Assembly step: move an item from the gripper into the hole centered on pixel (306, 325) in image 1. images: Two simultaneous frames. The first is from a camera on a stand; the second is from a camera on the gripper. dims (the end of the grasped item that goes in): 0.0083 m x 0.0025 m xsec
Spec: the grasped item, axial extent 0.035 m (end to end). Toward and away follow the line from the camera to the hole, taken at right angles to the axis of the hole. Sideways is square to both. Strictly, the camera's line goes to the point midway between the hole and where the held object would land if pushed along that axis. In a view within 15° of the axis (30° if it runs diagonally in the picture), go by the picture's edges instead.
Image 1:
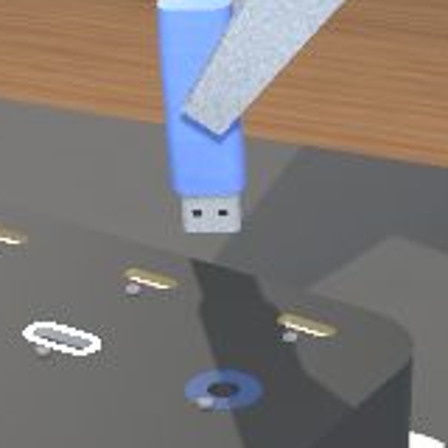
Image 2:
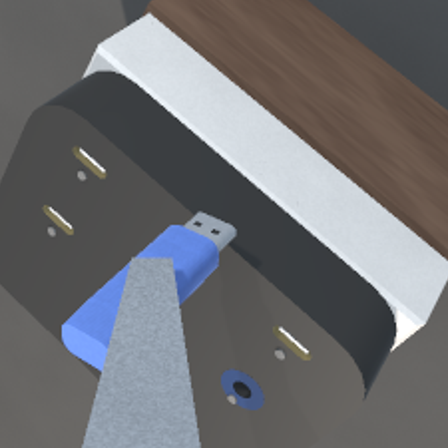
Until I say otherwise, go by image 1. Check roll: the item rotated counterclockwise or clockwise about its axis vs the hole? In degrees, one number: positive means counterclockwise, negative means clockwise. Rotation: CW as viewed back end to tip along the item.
28
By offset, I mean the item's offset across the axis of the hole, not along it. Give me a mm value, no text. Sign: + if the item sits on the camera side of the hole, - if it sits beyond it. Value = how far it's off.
-24
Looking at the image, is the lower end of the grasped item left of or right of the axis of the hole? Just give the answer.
Left
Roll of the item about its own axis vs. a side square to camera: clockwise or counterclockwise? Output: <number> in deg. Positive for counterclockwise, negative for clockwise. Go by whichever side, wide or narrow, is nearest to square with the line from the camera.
-8
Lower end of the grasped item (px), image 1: (212, 229)
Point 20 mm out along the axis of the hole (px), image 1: (308, 190)
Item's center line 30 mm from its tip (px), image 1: (197, 33)
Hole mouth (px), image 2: (291, 343)
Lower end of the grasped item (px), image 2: (217, 223)
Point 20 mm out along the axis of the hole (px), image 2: (239, 421)
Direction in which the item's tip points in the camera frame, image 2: [0.59, -0.41, 0.70]
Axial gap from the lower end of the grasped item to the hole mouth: 2 mm
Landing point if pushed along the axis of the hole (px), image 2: (223, 216)
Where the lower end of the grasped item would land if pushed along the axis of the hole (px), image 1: (212, 245)
